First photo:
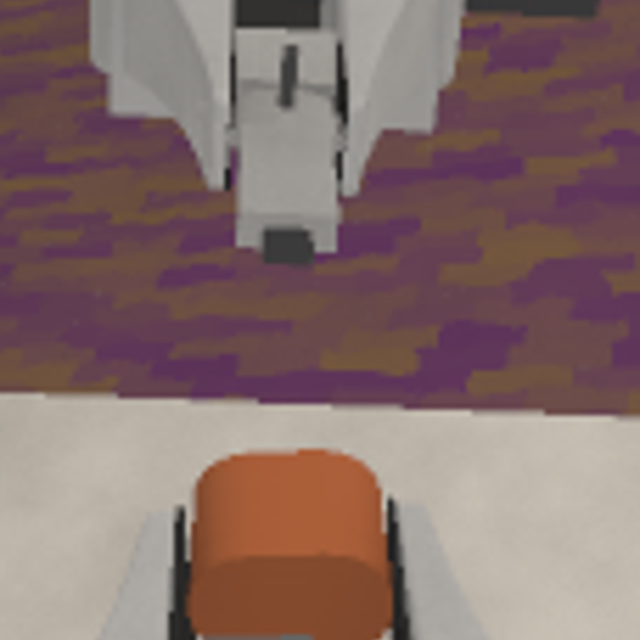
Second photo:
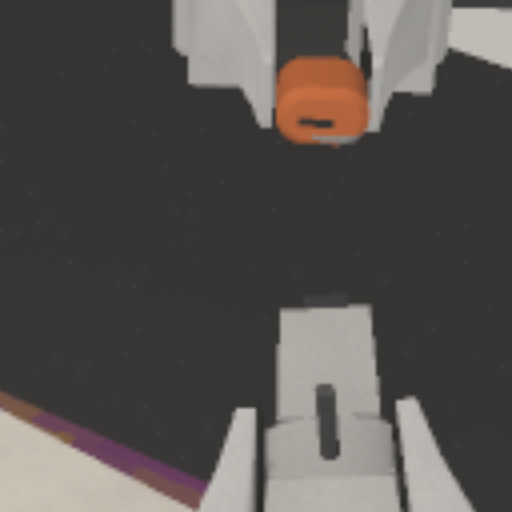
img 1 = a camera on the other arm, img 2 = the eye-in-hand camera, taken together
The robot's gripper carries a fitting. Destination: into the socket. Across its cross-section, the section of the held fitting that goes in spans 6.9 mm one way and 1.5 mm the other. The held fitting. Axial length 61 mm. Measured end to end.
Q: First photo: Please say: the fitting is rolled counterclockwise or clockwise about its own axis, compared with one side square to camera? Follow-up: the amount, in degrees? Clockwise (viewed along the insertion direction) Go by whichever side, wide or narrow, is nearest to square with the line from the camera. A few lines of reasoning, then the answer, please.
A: Across its leading end, its midline runs from [262, 259] to [313, 262]
Square to the camera, that would run from [262, 261] to [313, 260]
So it's rolled about 5° counterclockwise
Answer: 5 degrees counterclockwise

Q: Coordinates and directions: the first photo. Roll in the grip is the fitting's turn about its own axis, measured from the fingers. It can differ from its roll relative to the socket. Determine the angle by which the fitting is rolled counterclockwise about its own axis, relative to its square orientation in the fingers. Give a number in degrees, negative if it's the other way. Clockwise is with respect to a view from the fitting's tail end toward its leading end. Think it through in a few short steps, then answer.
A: Across its leading end, its midline runs from [262, 259] to [313, 262]
Square in the fingers, that would run from [262, 259] to [313, 262]
So it's rolled about 0°
Answer: 0

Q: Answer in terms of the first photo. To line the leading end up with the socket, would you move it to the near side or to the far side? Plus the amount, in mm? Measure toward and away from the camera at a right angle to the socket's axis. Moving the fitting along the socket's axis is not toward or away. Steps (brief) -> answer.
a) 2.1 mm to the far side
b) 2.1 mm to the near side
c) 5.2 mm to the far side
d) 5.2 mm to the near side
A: The first photo: leading end at [287, 260], socket at [300, 493]
The second photo: leading end at [325, 299], socket at [316, 123]
Let g be the gap along the axis, d the offset away from the first photo's camera, and s the offset to the right in the first photo
s ≈ -0.4 mm
In the first photo it looks 30.3 mm out along the axis: 0.67 g - 0.74 d = 30.3
In the second photo it looks 28.5 mm out along the axis: 0.47 g + 0.88 d - 0.08 s = 28.5
Solving: g = 50.9 mm, d = 5.2 mm
Answer: d

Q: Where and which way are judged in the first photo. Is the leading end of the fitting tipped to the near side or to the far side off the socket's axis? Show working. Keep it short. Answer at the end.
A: Leading end at [287, 260]
50 mm back along its center line: [284, 82]
If it were straight, that would be at [281, 92]
The difference has a component of 9.9 px to the near side
At about 5.4 px/mm, that's 9.9 / 5.4 = 1.8 mm
Its tail end leans asin(1.8 / 50) = 2° that way, so its leading end points to the far side
Answer: Far side

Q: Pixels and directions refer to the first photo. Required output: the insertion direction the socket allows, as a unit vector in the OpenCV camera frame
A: [-0.03, 0.44, -0.90]

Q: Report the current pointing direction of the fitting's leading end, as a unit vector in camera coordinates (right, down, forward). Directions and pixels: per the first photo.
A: [-0.04, 0.47, -0.88]

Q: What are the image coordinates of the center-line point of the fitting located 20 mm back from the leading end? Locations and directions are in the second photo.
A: [328, 380]

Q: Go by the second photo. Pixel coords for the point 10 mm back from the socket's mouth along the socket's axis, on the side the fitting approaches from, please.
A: [317, 147]

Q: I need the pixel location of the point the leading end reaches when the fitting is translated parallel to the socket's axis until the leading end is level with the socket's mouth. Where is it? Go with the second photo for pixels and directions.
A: [316, 145]

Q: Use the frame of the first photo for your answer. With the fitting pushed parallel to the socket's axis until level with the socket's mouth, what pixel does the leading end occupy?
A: [298, 532]
